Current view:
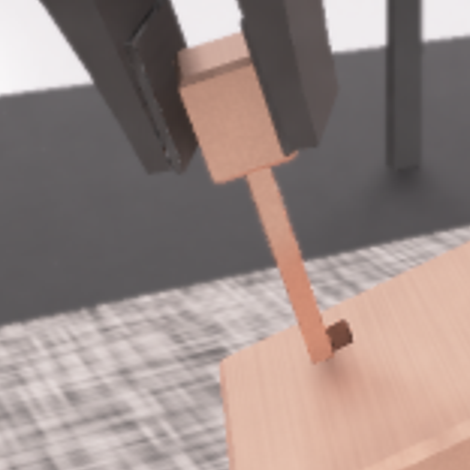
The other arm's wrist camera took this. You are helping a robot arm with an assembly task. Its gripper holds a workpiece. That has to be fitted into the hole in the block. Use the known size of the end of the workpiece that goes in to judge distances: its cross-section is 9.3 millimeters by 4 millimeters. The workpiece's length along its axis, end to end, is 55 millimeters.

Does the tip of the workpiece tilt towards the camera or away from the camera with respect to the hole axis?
Away
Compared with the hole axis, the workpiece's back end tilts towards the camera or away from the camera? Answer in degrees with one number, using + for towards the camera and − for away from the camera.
8.5
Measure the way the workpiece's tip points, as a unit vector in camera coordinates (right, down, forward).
[0.25, 0.78, 0.57]
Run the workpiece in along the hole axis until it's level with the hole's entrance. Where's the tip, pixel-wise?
(323, 354)
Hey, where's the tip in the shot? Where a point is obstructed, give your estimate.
(319, 347)
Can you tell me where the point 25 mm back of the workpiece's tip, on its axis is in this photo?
(276, 225)
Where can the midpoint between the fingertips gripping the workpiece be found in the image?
(247, 136)
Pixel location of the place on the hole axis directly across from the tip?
(334, 329)
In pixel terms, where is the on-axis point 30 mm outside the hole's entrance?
(262, 188)
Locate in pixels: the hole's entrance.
(337, 335)
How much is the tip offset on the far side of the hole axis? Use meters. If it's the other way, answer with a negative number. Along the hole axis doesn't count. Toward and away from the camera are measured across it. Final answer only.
-0.0038
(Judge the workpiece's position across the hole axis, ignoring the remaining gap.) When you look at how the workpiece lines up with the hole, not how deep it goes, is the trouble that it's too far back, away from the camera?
No
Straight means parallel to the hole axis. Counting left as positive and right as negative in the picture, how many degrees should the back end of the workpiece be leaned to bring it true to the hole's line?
7.1°
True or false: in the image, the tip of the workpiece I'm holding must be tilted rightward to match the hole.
True
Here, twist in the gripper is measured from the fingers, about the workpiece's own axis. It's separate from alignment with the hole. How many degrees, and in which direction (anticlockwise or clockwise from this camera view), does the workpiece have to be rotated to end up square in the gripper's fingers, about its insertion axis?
20.5°, clockwise
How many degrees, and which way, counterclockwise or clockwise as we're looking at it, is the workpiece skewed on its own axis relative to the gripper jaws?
20.5 degrees counterclockwise
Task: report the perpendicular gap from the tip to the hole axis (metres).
0.0053
